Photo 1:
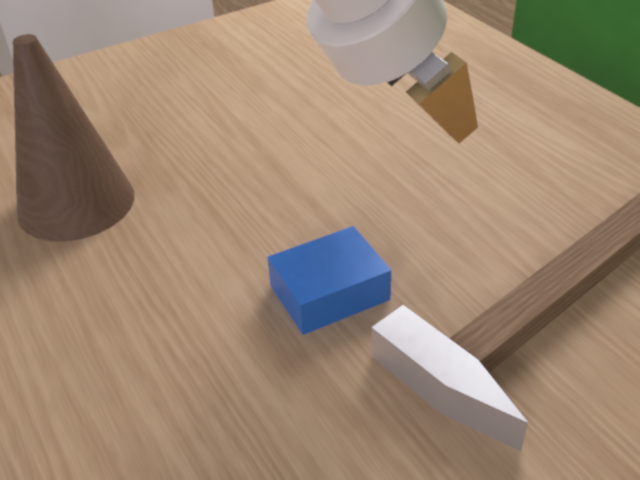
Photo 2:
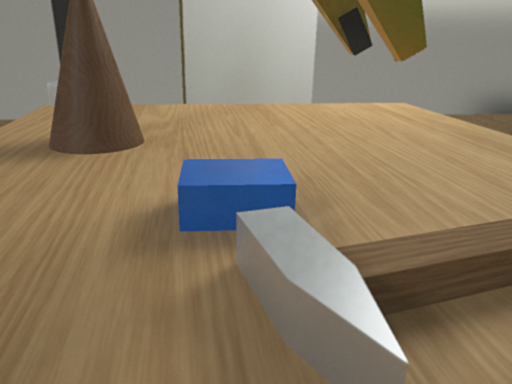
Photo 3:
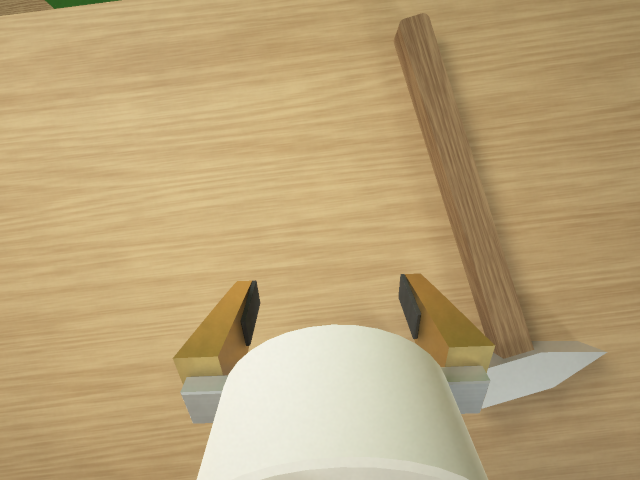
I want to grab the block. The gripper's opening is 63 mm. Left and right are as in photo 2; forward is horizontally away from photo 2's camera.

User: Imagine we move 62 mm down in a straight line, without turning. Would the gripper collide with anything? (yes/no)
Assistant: no
